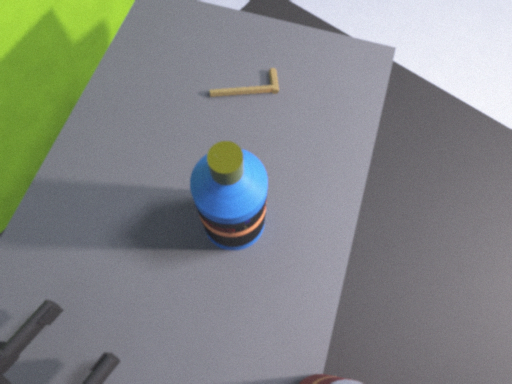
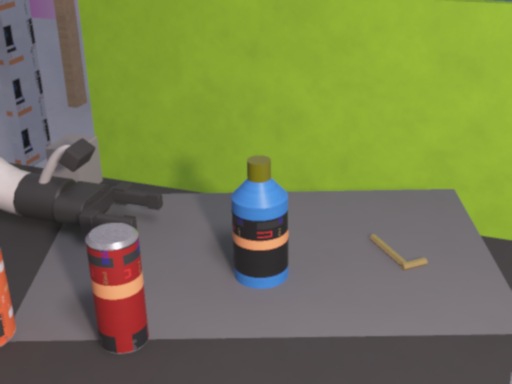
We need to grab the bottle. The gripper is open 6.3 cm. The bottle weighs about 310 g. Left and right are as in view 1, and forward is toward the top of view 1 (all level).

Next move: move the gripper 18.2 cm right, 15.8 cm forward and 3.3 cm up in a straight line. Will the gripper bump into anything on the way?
Yes.
